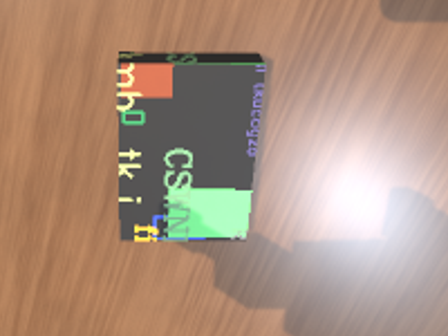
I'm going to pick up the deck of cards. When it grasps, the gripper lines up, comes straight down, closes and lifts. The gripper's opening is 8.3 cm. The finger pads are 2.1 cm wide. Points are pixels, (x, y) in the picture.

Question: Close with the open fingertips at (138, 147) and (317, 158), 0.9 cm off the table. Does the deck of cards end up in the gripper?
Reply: No.
